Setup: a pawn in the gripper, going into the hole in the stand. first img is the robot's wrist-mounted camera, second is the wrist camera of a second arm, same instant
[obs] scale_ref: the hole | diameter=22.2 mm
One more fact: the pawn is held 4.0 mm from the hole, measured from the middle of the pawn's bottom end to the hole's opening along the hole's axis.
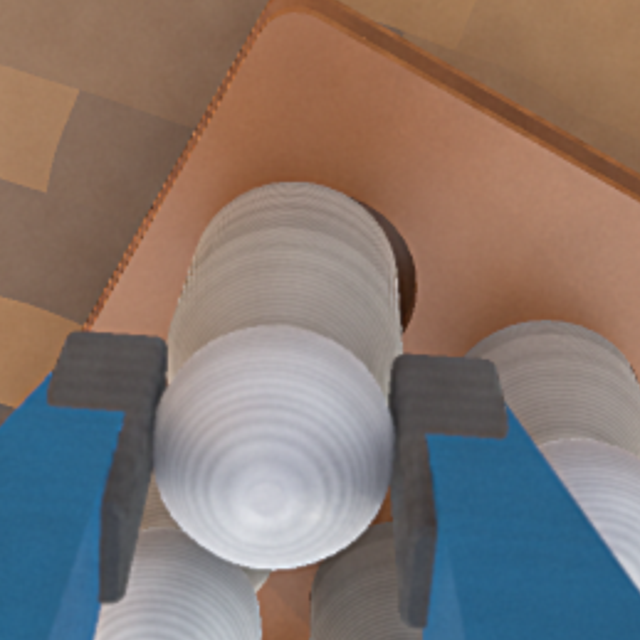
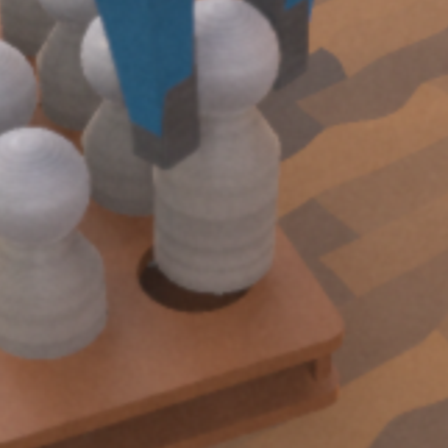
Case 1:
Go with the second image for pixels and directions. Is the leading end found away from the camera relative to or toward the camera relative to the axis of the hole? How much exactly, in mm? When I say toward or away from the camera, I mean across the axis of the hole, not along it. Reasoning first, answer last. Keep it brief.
The second image: leading end at (214, 253), hole at (196, 270)
The first image: leading end at (293, 279), hole at (315, 288)
Let g be the gap along the axis, d the offset away from the second image's camera, and s the offset to the right in the second image
s ≈ 3.3 mm
In the second image it looks 3.1 mm out along the axis: 0.73 g + 0.68 d - 0.01 s = 3.1
In the first image it looks -2.4 mm across the axis (right is positive): -0.76 d - 0.65 s = -2.4
Solving: g = 4.0 mm, d = 0.3 mm
So: away, 0.3 mm
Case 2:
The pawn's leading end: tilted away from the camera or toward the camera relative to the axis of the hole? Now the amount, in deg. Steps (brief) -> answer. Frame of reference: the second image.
If it were straight, the pawn would be seen about 48° from end-on
It's seen about 47° from end-on
Its rear end leans 48 - 47 = 1° toward the camera, so its leading end points away from the camera
So: away, 1°
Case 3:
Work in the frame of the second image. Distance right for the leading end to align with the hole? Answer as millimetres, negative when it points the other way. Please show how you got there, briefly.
Leading end at (214, 253), hole at (196, 270)
Gap along the axis ≈ 4.0 mm
Pushed straight in, it lands at (214, 269)
Its miss has a component of 18.0 px right
Scale that way ≈ 5.4 px/mm
Offset = 18.0 / 5.4 = 3.3 mm
So: -3.3
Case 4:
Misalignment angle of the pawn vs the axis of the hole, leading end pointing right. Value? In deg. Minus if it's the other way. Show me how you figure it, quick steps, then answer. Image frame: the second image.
Leading end at (214, 253)
50 mm back along its center line: (220, 25)
If it were straight, that would be at (210, 24)
The difference has a component of 9.2 px right
At about 6.18 px/mm, that's 9.2 / 6.18 = 1.5 mm
Its rear end leans asin(1.5 / 50) = 2° that way, so its leading end points left
So: -2
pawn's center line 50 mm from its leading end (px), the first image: (268, 479)
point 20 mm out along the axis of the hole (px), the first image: (312, 357)
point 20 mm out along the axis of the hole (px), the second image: (194, 187)
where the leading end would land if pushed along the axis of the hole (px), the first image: (294, 267)
